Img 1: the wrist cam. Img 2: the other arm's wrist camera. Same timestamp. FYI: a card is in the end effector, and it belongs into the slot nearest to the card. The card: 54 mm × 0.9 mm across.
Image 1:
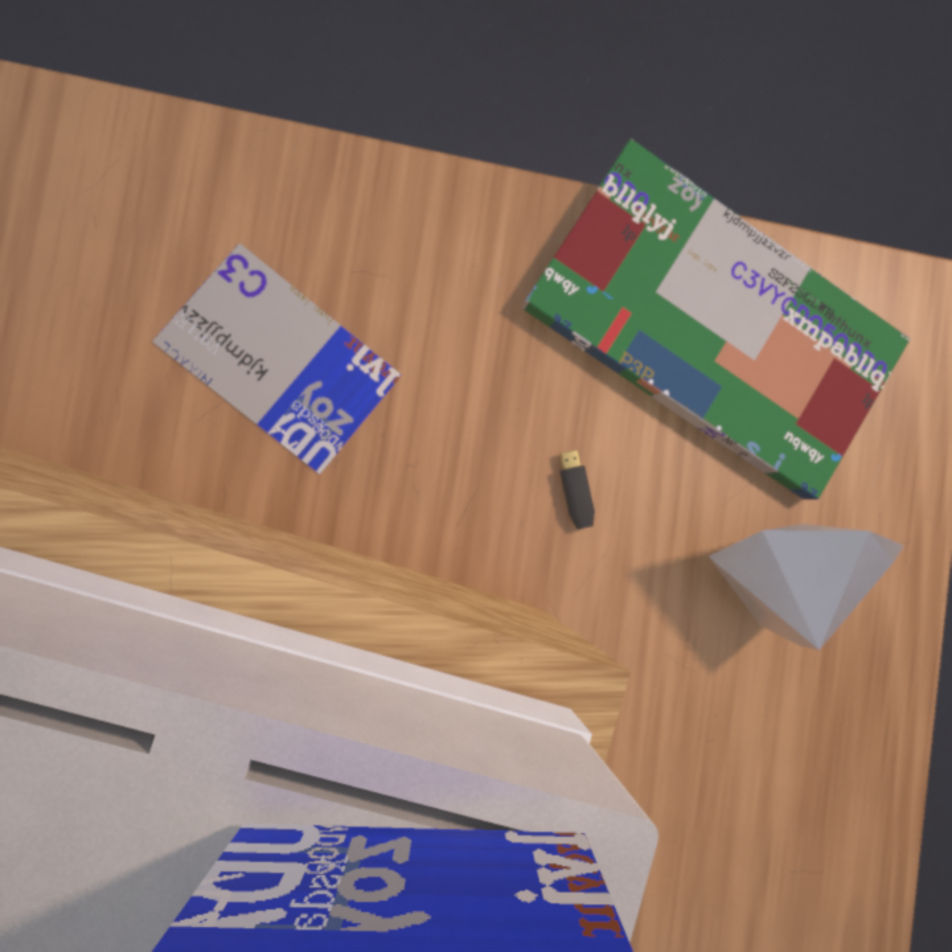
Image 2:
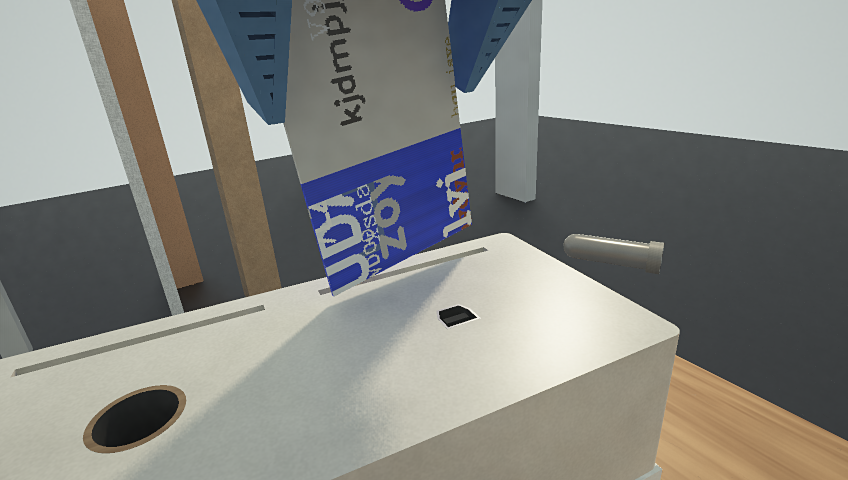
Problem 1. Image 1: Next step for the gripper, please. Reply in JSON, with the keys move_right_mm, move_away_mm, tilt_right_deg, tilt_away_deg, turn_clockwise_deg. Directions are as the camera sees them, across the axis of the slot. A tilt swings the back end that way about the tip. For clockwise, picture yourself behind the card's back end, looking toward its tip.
{"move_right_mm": 0.1, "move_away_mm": -0.8, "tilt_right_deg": 5, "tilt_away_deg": 2, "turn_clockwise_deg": 15}

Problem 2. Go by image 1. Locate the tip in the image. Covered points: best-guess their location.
x=415, y=830

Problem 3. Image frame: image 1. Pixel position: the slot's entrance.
x=414, y=812

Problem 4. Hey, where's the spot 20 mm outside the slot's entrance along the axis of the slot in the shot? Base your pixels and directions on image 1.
x=418, y=881

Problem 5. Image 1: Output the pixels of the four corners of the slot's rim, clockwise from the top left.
x=250, y=759, x=576, y=844, x=570, y=863, x=244, y=778

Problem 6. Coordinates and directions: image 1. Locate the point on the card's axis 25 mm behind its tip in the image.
x=401, y=926

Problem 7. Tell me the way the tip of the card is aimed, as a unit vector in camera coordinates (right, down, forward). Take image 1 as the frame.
[-0.03, 0.07, 1.00]

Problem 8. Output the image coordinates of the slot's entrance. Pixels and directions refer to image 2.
x=408, y=269

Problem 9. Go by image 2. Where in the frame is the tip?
x=409, y=257

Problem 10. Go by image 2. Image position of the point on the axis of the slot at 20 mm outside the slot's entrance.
x=403, y=208

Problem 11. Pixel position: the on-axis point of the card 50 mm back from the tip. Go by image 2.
x=377, y=87

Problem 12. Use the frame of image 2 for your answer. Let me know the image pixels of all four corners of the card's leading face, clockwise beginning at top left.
x=336, y=293, x=467, y=225, x=469, y=226, x=338, y=295

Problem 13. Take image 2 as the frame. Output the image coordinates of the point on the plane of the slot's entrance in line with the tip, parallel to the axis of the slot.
x=410, y=269

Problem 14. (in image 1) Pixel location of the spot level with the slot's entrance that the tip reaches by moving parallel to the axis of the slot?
x=414, y=817

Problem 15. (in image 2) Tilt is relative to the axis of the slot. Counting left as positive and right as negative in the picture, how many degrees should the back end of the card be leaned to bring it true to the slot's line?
-5°

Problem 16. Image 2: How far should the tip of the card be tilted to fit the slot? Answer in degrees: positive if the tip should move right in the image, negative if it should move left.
-5°
